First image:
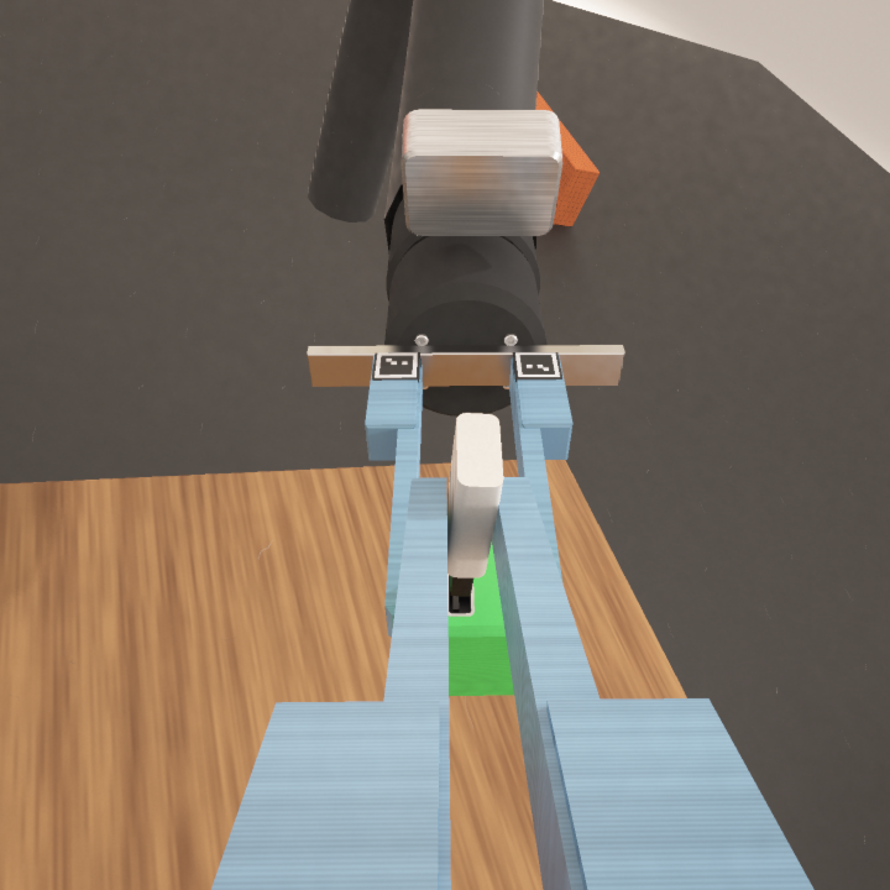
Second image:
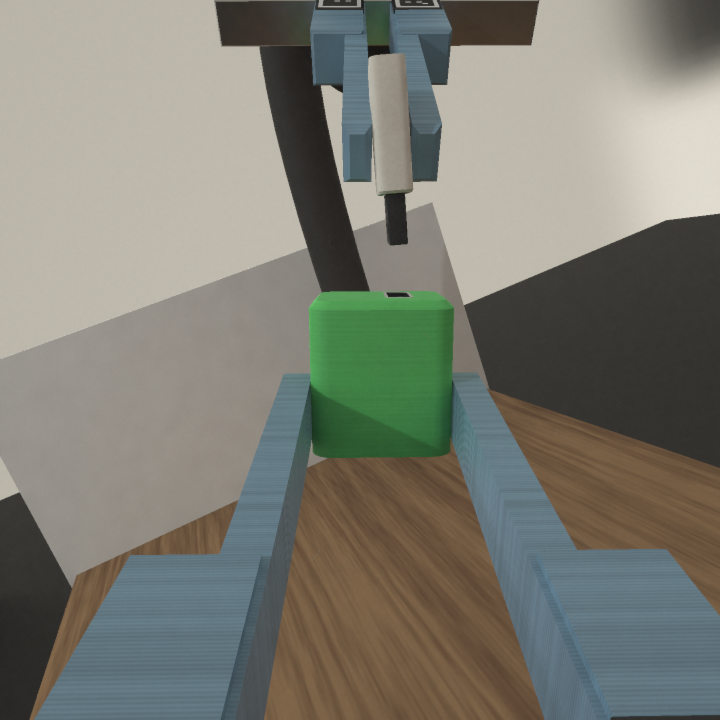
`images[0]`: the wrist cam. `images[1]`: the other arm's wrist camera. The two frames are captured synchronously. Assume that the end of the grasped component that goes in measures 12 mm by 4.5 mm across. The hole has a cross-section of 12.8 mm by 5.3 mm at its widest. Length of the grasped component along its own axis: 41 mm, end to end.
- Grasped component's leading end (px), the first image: x=460, y=573
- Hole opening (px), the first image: x=459, y=589
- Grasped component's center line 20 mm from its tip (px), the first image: x=468, y=519
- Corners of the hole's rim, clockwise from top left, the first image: x=448, y=566, x=469, y=566, x=471, y=613, x=448, y=613
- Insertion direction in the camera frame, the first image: [-0.01, 0.65, 0.76]
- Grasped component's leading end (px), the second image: x=397, y=243
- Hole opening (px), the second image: x=397, y=294
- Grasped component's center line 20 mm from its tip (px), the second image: x=391, y=159
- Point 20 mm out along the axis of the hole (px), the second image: x=398, y=212
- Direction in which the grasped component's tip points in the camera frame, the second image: [0.08, 0.96, 0.25]
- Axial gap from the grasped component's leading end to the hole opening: 12.5 mm
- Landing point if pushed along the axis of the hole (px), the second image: x=397, y=293
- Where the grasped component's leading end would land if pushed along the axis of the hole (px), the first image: x=459, y=600

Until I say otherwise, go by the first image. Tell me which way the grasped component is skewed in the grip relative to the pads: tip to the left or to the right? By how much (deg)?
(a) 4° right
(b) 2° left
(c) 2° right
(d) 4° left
d

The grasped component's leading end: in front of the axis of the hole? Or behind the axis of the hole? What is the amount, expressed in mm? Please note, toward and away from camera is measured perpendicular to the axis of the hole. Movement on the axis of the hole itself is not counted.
3.0 mm in front

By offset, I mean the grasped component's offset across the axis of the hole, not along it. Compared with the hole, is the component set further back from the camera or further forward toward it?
Further forward

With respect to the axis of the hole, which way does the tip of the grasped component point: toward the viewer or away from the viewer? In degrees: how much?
2° toward

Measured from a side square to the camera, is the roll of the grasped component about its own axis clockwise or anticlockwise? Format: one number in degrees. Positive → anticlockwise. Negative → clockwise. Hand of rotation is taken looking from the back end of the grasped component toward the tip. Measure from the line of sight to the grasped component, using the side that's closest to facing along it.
8

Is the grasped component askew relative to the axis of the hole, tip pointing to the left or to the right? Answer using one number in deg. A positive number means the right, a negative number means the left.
-4

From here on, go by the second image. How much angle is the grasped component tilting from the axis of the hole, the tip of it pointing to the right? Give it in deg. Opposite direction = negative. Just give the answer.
4

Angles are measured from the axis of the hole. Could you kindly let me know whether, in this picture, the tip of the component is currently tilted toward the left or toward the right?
The tip is tilted toward the right.

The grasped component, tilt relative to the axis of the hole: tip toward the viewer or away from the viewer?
Away

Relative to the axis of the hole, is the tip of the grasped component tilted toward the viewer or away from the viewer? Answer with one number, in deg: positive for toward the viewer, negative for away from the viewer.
-3
